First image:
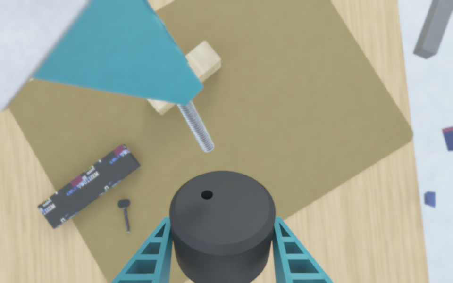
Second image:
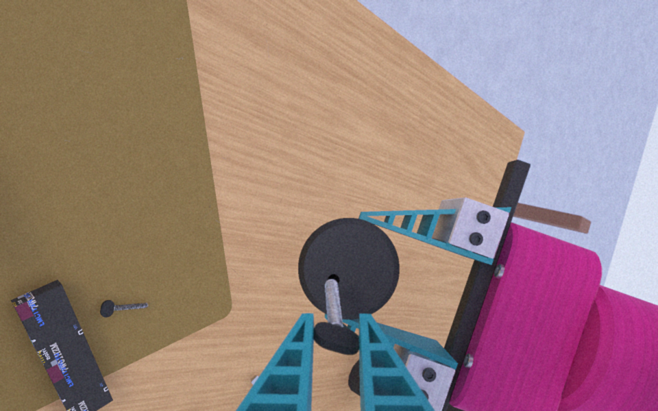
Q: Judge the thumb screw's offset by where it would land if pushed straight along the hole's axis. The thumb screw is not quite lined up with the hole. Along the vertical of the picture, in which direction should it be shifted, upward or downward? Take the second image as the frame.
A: Downward
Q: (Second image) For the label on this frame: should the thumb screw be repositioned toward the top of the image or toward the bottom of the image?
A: Bottom
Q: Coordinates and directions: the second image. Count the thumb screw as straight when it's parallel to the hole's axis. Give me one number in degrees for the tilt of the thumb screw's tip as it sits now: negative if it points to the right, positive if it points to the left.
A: +3°
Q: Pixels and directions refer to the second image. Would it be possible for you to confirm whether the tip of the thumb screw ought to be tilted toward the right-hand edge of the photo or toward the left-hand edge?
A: It ought to be tilted toward the right-hand edge.
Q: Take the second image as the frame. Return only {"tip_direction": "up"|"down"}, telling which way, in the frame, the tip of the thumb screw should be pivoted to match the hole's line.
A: {"tip_direction": "down"}
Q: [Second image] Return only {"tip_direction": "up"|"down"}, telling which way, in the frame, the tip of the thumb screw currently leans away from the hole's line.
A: {"tip_direction": "up"}
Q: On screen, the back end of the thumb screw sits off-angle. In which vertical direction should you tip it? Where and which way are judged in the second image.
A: Up
